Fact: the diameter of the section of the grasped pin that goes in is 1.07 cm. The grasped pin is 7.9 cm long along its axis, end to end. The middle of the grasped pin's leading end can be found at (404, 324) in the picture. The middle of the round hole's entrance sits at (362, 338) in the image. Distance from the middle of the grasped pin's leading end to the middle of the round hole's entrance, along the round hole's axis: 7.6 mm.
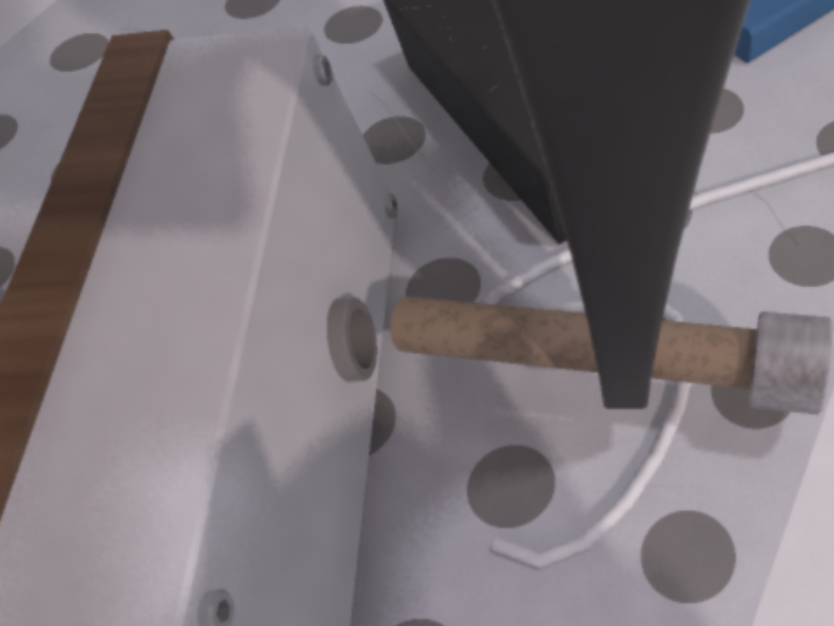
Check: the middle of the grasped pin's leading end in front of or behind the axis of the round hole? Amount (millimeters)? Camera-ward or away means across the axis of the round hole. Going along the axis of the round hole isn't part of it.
2 mm behind
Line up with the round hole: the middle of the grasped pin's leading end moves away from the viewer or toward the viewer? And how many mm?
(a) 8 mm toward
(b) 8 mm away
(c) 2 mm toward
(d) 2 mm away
c
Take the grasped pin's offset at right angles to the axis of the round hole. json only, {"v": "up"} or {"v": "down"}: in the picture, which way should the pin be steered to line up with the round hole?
{"v": "down"}
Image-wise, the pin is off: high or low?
High
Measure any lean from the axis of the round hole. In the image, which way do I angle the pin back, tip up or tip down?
Tip down
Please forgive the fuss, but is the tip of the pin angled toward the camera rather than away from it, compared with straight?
No
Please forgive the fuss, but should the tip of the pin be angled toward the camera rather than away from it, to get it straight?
Yes
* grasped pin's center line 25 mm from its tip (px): (528, 336)
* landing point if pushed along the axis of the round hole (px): (365, 327)
